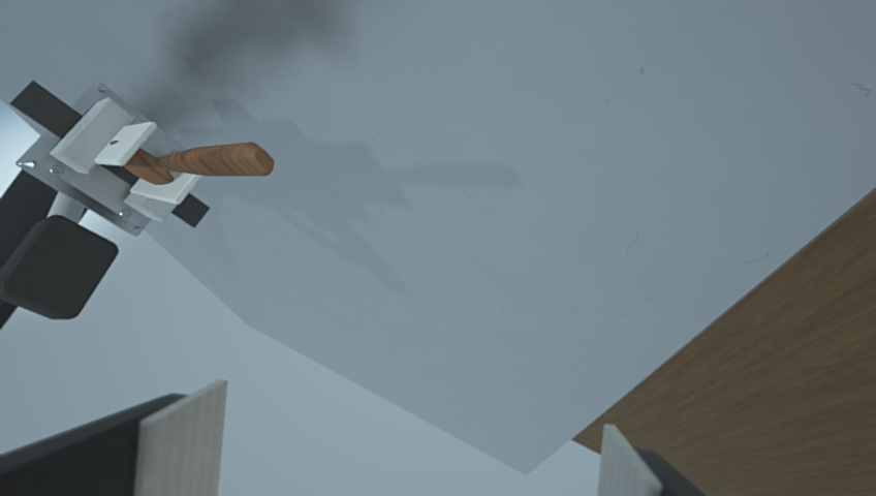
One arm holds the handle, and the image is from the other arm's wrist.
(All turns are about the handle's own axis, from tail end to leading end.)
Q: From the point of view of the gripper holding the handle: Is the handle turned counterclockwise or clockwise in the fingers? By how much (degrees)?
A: 4.5° counterclockwise
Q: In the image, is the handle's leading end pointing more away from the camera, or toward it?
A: toward
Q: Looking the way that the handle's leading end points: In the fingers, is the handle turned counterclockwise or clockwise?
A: counterclockwise
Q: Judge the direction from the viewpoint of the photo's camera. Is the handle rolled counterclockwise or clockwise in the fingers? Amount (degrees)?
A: 4.5° clockwise
